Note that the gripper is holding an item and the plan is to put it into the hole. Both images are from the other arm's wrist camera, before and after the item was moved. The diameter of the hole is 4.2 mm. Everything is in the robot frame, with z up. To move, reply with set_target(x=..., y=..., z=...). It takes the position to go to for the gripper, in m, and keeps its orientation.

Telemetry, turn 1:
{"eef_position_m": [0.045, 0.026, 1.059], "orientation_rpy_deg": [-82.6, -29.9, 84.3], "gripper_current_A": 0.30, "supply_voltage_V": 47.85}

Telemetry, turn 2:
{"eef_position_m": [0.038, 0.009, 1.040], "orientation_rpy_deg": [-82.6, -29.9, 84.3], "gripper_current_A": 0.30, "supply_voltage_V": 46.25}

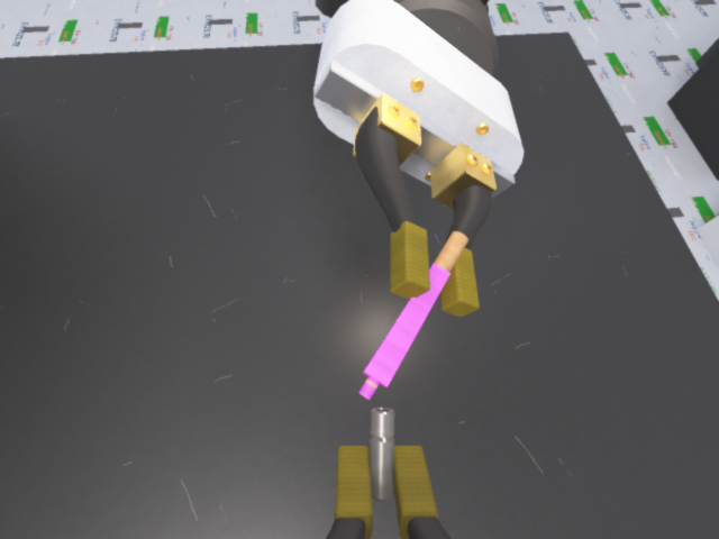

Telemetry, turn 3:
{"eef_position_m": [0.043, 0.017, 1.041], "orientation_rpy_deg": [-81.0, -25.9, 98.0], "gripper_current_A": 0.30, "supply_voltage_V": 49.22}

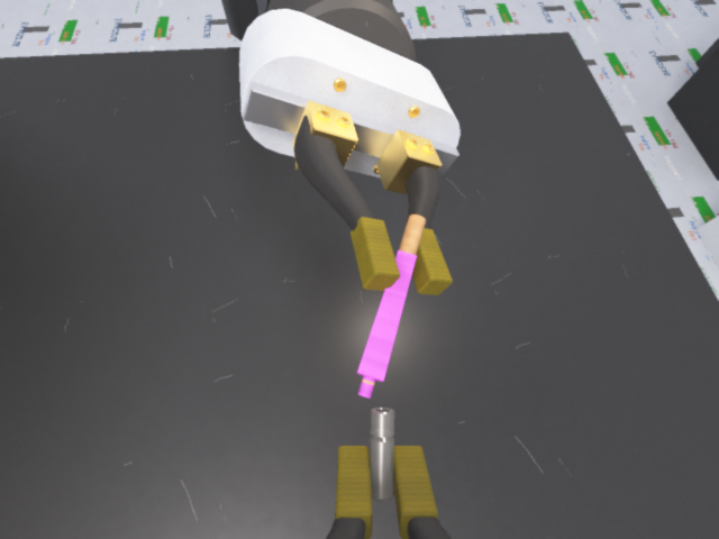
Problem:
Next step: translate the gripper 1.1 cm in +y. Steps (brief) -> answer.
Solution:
Now at [0.043, 0.017, 1.041]
Move by [0.000, 0.011, 0.000]
x: 0.043 + 0.000 = 0.043
y: 0.017 + 0.011 = 0.028
z: 1.041 + 0.000 = 1.041
Answer: set_target(x=0.043, y=0.028, z=1.041)
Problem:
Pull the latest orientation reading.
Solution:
[-81.0, -25.9, 98.0]
